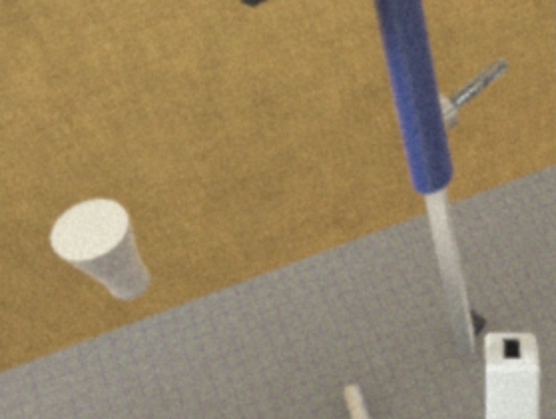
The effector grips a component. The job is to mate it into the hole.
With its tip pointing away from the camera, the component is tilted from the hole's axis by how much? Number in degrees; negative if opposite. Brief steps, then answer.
If it were straight, the component would be seen about 66° from end-on
It's seen about 61° from end-on
Its tail end leans 66 - 61 = 5° nearer to the camera, so its tip points further from the camera
Final answer: 5
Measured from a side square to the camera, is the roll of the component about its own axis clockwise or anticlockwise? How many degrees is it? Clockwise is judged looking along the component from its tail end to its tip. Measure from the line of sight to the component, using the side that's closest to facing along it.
Clockwise, 6°
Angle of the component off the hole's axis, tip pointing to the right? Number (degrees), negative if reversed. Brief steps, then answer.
Tip at [465, 343]
20 mm back along its center line: [418, 107]
If it were straight, that would be at [459, 98]
The difference has a component of 39.8 px to the left
At about 13.52 px/mm, that's 39.8 / 13.52 = 2.9 mm
Its tail end leans asin(2.9 / 20) = 8° that way, so its tip points to the right
Final answer: 8
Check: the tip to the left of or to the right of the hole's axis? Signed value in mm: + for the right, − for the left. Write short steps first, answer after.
Tip at [465, 343], hole at [511, 348]
Gap along the axis ≈ 1.2 mm
Pushed straight in, it lands at [466, 356]
Its miss has a component of 45.5 px to the left
Scale that way ≈ 11.33 px/mm
Offset = 45.5 / 11.33 = 4.0 mm
Final answer: -4.0
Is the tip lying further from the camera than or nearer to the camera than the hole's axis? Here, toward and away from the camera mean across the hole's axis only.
Nearer
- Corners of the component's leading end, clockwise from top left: [458, 333], [473, 331], [473, 354], [458, 356]
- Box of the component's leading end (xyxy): [458, 331, 473, 356]
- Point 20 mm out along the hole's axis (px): [512, 111]
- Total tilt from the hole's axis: 10°
